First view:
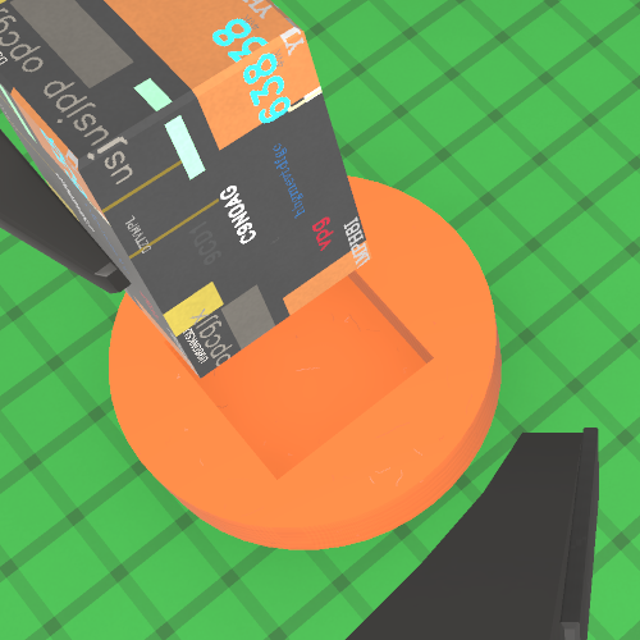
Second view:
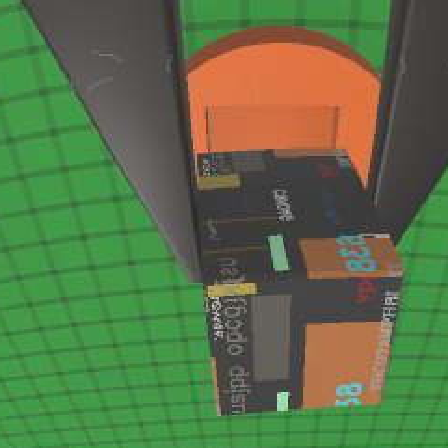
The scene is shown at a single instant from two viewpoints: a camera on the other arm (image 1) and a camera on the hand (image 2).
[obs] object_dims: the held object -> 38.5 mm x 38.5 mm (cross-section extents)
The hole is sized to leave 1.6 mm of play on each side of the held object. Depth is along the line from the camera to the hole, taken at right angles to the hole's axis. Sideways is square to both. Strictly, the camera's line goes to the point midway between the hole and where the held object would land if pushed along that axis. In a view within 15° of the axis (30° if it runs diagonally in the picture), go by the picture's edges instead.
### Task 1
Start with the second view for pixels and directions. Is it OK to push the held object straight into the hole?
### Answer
Not yet. Swing the held object's back end 4.2° to the left and 5.8° further from the camera, pivoting on its leading end. Shift the held object 1.4 mm to the right and 5.8 mm further from the camera. Then guide it straight in.
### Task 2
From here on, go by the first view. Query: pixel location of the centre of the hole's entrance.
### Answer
(298, 350)
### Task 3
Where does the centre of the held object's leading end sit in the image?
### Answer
(231, 255)
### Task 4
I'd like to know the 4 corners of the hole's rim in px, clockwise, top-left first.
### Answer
(163, 342), (318, 230), (434, 358), (277, 480)
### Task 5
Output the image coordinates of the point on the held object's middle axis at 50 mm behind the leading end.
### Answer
(148, 78)
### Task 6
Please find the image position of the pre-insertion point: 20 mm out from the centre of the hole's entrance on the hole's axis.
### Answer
(278, 311)
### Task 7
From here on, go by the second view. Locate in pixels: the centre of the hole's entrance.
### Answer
(272, 158)
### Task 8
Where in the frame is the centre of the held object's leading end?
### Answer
(271, 207)
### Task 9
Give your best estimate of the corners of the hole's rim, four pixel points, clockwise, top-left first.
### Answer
(205, 106), (340, 105), (330, 207), (211, 208)
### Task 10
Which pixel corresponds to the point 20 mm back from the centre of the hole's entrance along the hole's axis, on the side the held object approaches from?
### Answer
(274, 188)
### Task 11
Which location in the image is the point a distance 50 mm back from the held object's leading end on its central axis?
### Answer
(295, 313)
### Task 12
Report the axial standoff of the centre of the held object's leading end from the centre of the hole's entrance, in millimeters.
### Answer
39.0 mm
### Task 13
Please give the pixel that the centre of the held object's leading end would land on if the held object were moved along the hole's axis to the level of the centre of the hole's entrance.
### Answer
(266, 144)
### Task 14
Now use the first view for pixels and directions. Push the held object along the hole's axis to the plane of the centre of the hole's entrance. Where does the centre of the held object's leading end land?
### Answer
(276, 337)
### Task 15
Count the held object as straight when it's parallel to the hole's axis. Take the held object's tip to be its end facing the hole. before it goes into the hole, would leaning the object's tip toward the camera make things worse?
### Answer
yes
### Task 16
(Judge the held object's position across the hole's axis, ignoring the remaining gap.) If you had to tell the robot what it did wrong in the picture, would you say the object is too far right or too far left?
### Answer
I'd say it's too far left.
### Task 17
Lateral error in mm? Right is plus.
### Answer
-2.8 mm
